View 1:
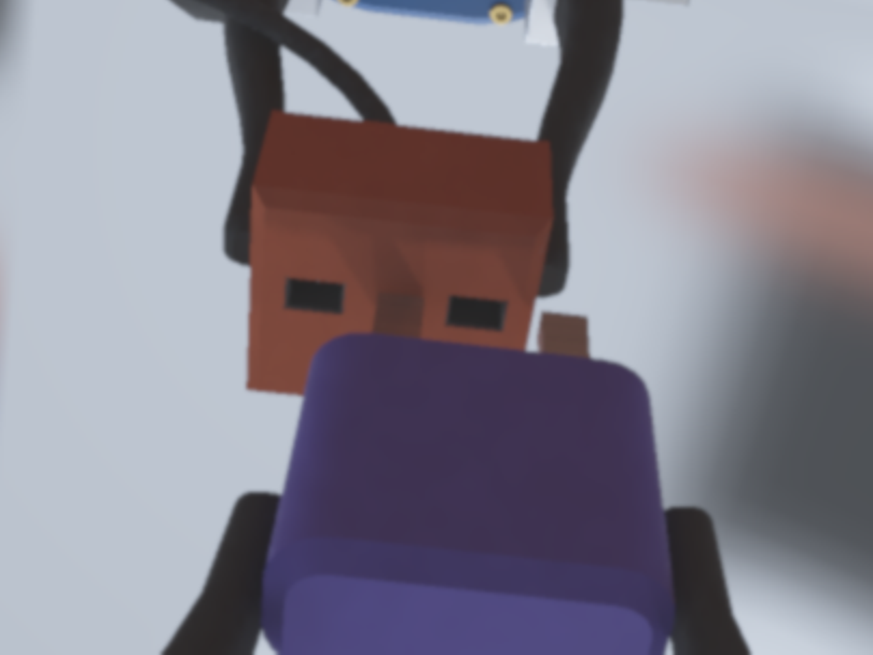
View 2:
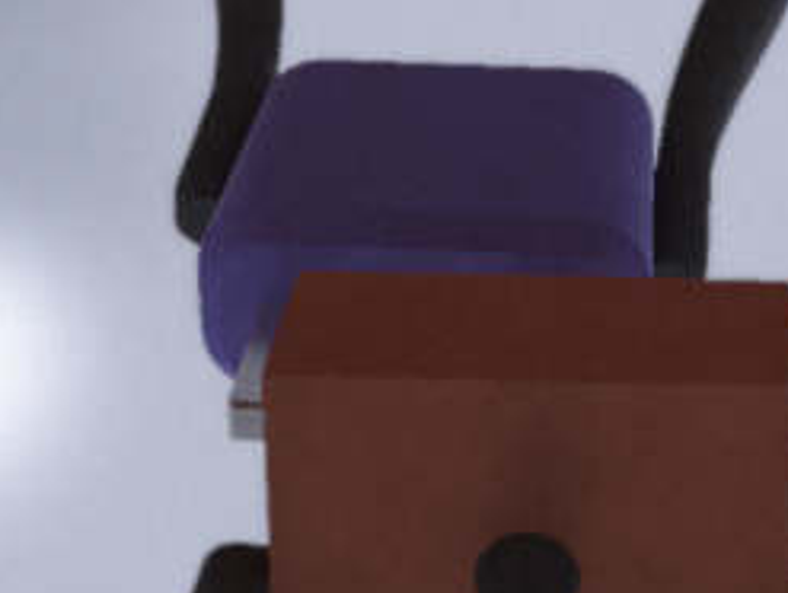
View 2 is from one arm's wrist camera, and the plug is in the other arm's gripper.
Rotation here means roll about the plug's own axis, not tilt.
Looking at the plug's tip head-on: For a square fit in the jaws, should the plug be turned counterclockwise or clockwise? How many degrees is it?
Clockwise, 6 deg
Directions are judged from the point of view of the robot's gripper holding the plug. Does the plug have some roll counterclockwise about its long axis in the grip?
No
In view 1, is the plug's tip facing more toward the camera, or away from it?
Away
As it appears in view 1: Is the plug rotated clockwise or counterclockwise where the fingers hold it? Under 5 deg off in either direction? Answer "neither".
Clockwise
